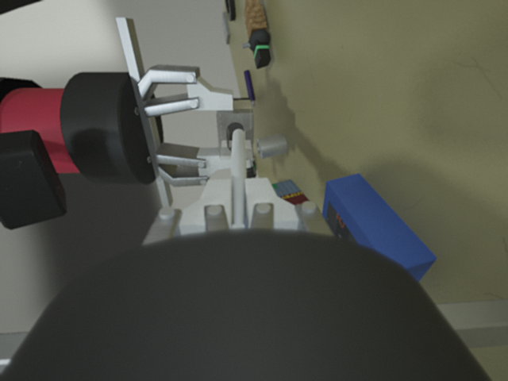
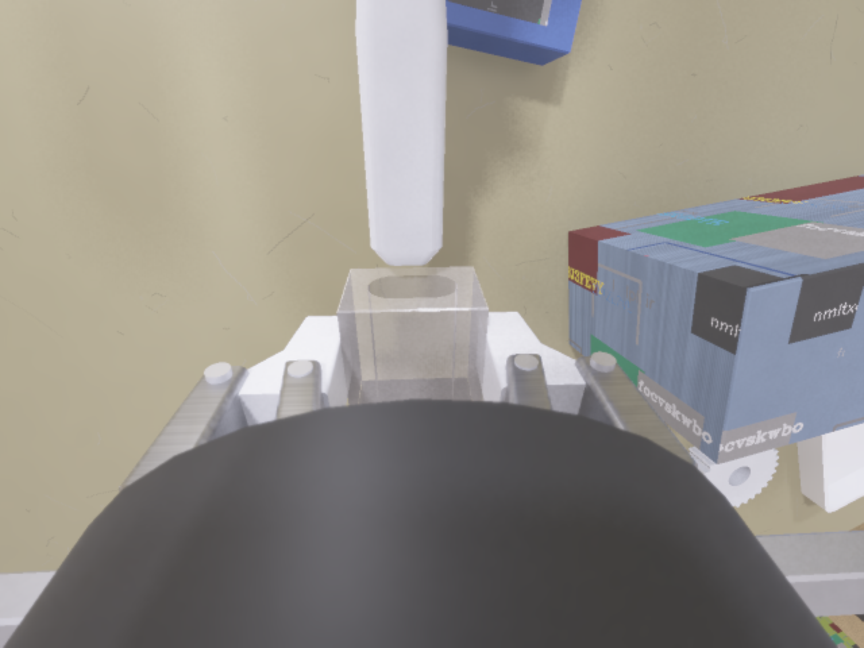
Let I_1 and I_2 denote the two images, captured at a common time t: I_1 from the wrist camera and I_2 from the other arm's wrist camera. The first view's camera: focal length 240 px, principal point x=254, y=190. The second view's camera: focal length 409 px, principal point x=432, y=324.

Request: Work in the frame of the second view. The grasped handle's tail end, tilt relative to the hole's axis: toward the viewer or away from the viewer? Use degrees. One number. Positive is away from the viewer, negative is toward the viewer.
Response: -1.3

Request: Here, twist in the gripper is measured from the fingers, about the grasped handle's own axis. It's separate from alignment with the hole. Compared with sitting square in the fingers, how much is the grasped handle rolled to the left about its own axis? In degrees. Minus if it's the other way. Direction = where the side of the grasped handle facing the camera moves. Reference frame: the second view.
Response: 0.0

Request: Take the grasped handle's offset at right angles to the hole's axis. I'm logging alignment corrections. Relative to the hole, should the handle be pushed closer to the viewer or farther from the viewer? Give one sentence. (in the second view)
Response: It should be pushed closer to the viewer.

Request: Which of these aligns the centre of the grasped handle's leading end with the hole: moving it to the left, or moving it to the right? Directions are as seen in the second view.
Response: Right

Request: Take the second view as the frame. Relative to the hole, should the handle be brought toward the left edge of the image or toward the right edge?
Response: It should be brought toward the right edge.
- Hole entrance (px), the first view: x=235, y=138
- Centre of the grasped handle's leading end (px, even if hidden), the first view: x=239, y=139
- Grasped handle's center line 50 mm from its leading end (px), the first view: x=238, y=178
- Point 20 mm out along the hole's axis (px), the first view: x=236, y=150
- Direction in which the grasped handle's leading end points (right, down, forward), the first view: [-0.05, -0.55, 0.83]
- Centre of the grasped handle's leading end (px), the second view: x=407, y=261
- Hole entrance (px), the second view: x=412, y=286
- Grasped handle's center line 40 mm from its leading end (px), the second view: x=402, y=58
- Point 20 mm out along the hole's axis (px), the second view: x=410, y=200
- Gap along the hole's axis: 5.4 mm
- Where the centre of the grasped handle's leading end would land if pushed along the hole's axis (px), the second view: x=407, y=282
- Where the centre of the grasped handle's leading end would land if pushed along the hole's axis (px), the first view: x=238, y=136

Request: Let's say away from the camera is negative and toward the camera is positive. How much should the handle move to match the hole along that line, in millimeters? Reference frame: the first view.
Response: -1.2 mm

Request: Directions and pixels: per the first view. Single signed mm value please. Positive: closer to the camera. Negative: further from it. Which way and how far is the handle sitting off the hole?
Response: 1.2
